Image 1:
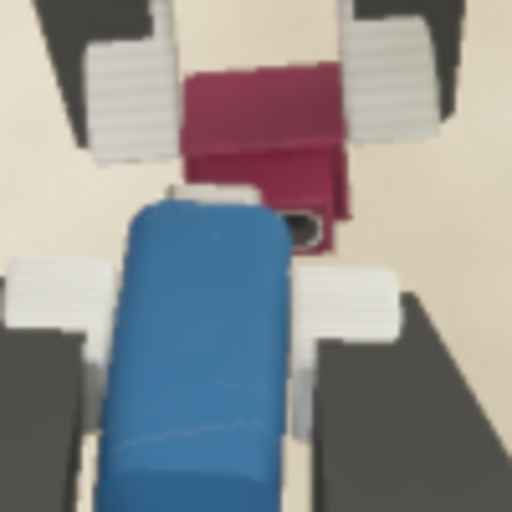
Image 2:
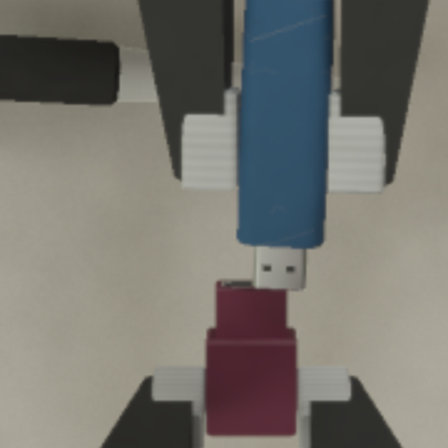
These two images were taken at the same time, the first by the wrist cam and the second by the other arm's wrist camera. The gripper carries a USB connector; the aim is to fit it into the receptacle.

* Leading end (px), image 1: (212, 196)
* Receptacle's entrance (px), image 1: (267, 232)
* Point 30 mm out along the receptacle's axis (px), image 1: (269, 431)
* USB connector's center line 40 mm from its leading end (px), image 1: (188, 488)
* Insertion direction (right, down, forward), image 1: [0.03, -0.47, 0.88]
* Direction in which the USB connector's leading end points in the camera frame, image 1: [0.06, -0.51, 0.86]
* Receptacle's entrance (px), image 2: (251, 284)
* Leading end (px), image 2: (278, 288)
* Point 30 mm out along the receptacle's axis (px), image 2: (251, 89)
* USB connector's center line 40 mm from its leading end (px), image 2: (289, 19)
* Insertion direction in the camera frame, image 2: [0.00, 0.96, 0.28]
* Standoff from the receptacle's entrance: 0.3 mm
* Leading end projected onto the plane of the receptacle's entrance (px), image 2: (278, 290)
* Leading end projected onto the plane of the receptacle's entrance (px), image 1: (212, 195)
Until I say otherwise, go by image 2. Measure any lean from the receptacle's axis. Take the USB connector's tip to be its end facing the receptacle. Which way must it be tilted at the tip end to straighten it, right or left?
right
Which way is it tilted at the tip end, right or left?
left
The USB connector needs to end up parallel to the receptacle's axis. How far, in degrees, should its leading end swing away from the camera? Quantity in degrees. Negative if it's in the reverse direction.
+2.1
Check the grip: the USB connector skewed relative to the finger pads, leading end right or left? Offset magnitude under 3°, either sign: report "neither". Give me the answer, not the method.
neither
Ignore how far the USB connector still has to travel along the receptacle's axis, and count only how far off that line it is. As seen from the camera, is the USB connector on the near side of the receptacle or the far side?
near
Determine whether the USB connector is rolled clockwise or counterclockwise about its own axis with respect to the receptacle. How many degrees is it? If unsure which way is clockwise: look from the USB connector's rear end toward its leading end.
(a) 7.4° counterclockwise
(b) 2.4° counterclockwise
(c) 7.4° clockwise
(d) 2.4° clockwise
c
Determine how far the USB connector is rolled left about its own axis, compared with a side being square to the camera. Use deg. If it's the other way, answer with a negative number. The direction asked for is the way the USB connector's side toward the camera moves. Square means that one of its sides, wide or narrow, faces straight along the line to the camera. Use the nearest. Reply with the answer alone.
+5.7
